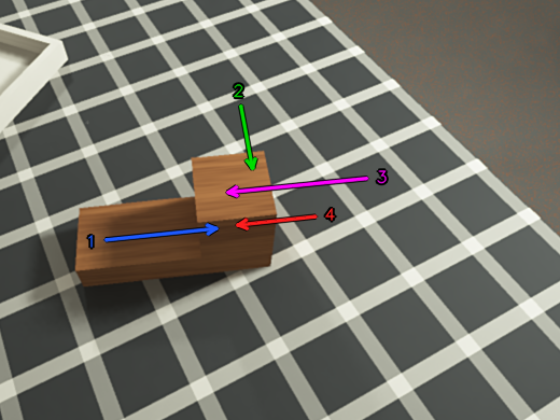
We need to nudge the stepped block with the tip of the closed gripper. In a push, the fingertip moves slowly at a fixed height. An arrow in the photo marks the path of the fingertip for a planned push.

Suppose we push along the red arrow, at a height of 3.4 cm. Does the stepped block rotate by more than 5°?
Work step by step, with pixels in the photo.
The push goes from (315, 216) to (238, 225).
In the photo, it goes mostly left.
The center of mass is at (196, 224). Projected to the push's height, it's at (194, 203).
The push's line passes below the center of mass.
Pushing left, below the center of mass, turns it clockwise.
Answer: Yes.
